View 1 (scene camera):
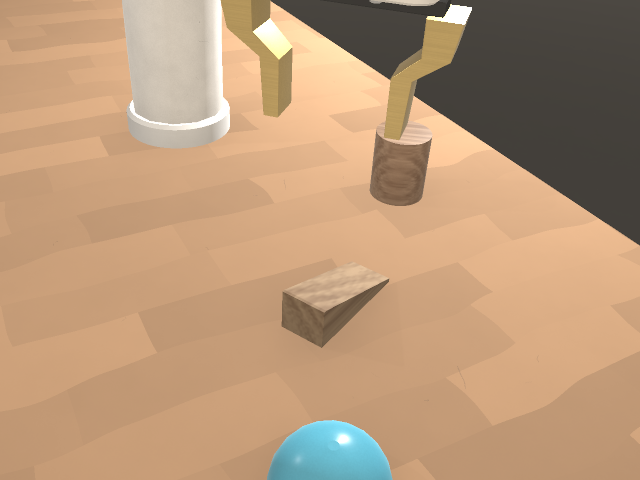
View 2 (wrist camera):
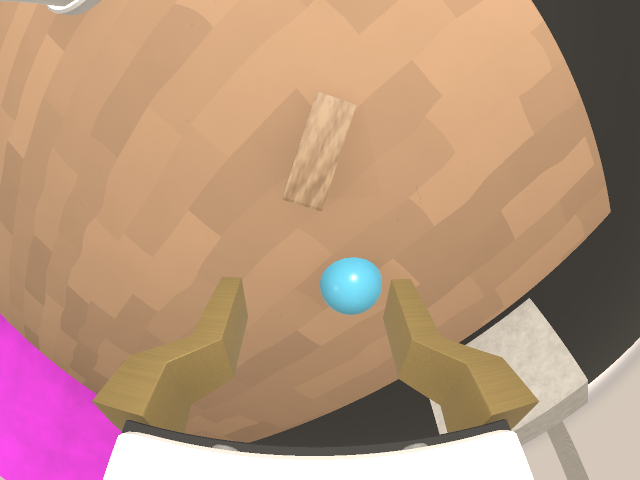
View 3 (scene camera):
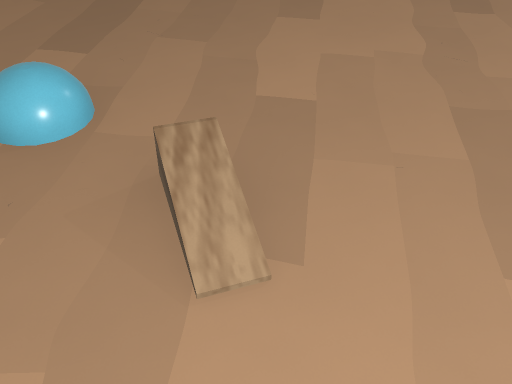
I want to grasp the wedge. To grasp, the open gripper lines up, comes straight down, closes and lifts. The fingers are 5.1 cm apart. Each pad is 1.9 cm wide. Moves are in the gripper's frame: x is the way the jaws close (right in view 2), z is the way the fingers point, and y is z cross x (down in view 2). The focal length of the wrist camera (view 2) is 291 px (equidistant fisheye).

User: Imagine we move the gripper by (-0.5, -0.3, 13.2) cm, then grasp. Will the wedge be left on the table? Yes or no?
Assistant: No
